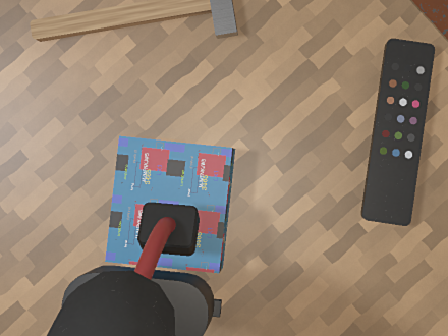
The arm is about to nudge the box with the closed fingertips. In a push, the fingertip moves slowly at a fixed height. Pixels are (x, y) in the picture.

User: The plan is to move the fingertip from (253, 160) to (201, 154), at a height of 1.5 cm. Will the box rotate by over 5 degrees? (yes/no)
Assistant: yes
